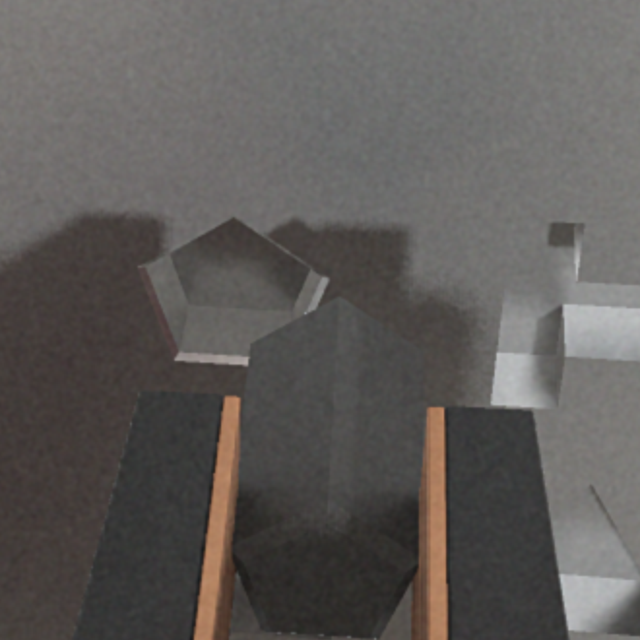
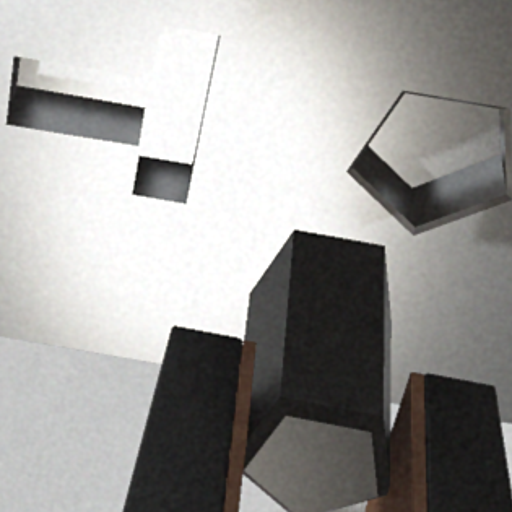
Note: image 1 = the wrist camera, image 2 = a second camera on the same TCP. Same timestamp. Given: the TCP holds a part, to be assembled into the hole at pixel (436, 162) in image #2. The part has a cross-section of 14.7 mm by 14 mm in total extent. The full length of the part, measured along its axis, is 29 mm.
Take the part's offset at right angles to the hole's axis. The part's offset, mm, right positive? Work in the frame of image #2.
-11.9 mm
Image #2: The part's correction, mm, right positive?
11.9 mm
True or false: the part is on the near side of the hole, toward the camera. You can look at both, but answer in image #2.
False
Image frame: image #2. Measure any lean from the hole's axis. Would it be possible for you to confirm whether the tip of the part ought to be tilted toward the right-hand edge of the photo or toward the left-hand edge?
It ought to be tilted toward the left-hand edge.
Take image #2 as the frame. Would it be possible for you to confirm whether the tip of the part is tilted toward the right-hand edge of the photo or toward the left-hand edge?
It is tilted toward the right-hand edge.
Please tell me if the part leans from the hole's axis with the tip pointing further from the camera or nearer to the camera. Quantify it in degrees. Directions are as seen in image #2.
further, 1°
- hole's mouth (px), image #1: (232, 299)
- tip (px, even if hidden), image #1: (335, 362)
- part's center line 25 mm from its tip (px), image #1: (324, 554)
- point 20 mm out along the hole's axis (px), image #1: (208, 426)
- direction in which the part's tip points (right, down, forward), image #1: [0.15, -0.63, 0.76]
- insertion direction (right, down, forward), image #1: [0.19, -0.63, 0.75]
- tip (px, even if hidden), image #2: (325, 281)
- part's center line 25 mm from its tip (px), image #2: (316, 440)
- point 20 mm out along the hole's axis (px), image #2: (446, 270)
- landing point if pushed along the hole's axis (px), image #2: (325, 190)
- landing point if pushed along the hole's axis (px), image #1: (347, 255)
